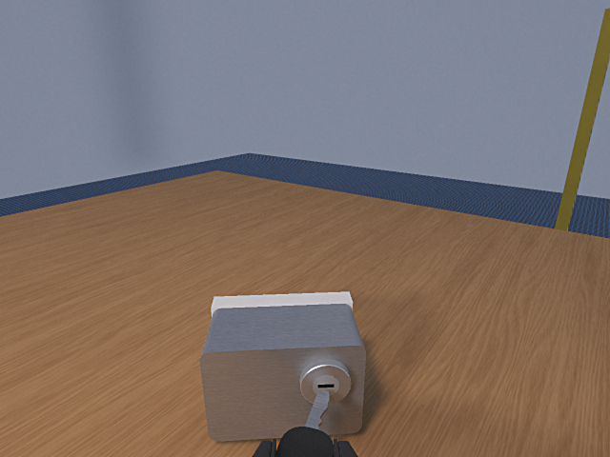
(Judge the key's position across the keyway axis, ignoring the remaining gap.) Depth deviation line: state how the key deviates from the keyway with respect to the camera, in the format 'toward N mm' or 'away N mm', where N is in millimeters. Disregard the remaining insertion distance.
away 1.9 mm
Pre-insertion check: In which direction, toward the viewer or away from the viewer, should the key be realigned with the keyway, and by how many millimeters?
Toward the viewer, 1.9 mm
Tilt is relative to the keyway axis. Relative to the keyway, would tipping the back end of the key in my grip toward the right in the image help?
Yes
